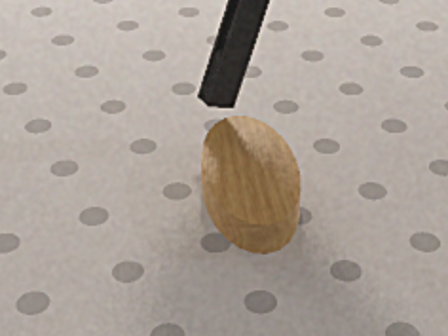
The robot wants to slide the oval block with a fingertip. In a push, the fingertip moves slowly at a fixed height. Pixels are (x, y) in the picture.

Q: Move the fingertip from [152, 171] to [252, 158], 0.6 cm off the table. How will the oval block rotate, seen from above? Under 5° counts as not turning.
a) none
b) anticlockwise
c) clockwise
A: c
